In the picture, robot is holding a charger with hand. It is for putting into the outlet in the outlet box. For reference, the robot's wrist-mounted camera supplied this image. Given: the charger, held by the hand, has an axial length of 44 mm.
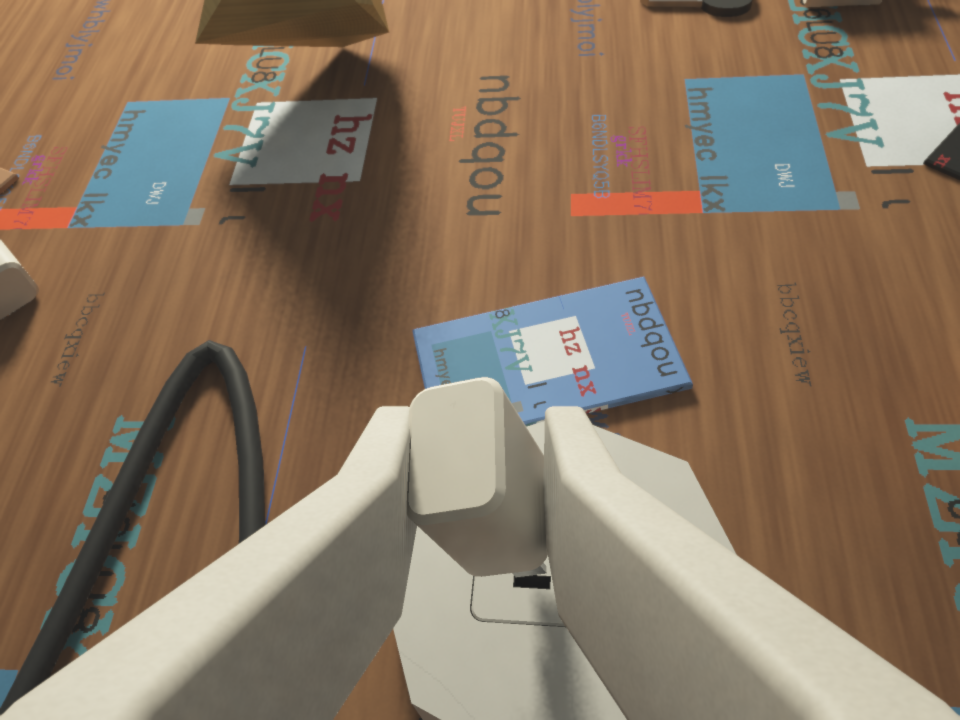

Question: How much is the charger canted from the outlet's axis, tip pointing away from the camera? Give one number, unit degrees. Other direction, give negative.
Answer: +1

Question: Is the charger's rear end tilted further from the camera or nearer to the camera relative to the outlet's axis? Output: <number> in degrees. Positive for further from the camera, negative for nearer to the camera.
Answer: -1

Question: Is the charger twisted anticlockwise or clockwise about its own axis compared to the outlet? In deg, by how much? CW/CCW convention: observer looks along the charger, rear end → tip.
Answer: 5° anticlockwise

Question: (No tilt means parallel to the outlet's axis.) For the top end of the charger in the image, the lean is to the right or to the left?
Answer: left

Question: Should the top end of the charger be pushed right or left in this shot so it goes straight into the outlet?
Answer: Right.

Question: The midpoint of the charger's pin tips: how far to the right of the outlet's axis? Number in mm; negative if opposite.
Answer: 0

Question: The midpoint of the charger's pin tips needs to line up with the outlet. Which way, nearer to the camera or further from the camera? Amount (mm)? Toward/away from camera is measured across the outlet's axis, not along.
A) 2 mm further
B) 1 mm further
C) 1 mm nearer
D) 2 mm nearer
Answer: B

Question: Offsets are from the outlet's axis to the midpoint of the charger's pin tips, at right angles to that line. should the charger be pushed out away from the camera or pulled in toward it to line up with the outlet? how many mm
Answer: pushed out away from the camera, 1 mm

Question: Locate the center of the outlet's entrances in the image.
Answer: (533, 552)

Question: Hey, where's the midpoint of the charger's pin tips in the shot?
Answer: (530, 541)

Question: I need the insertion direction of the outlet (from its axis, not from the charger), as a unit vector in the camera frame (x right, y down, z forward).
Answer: [0.09, 0.58, 0.81]

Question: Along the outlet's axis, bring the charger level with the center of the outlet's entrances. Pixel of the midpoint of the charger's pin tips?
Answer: (531, 556)
